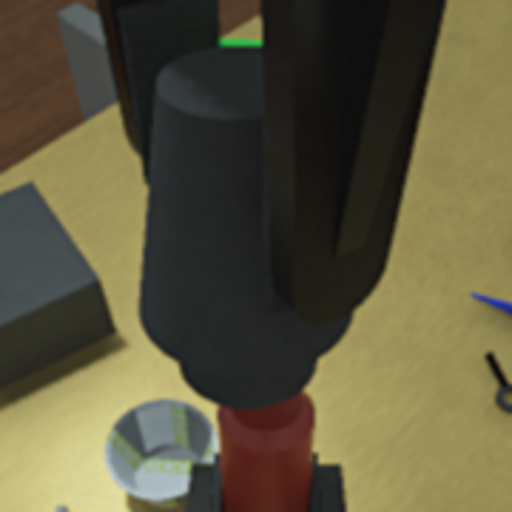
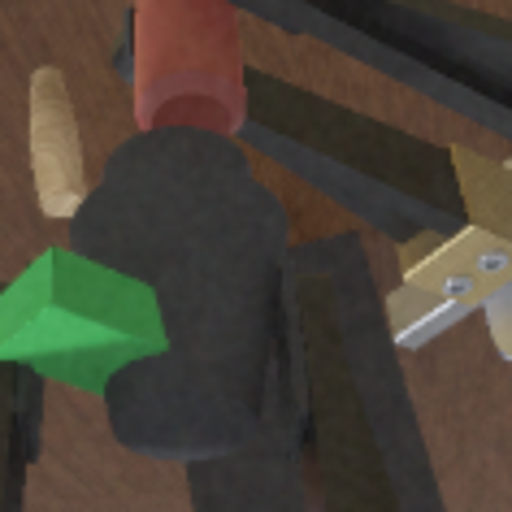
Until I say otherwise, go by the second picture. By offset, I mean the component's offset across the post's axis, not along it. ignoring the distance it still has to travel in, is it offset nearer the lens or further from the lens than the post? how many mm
further from the lens, 2 mm

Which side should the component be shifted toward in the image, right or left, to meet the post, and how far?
Right, 2 mm

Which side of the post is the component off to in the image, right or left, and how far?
Left, 2 mm
